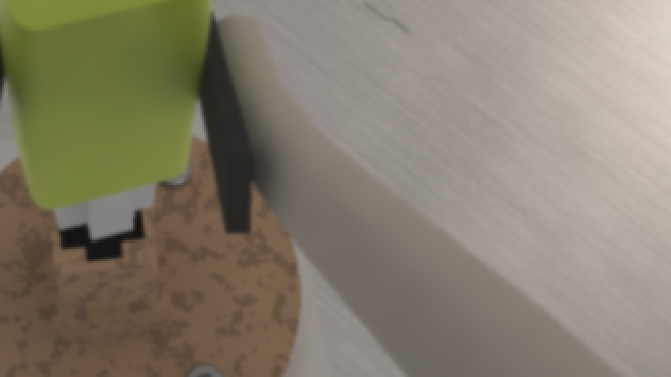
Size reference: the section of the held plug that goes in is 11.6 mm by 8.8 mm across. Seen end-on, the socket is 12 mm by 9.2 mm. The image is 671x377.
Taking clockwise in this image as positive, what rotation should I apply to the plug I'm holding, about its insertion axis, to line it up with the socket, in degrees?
+9°
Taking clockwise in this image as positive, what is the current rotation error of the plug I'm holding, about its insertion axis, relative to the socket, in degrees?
-9°
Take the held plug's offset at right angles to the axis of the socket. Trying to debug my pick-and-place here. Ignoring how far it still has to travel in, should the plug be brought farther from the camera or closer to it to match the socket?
Farther
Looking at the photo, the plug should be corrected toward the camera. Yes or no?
No
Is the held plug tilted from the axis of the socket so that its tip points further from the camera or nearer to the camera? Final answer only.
Further
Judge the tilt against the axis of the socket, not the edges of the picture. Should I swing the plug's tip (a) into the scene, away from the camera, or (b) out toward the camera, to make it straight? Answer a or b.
b
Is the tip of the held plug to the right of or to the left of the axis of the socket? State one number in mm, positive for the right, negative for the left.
+0.4
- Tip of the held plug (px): (99, 193)
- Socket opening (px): (100, 221)
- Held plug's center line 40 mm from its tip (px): (99, 37)
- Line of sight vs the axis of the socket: 21°
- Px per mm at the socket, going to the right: 7.0
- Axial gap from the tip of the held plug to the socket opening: 25.2 mm
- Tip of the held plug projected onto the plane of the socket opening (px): (109, 263)
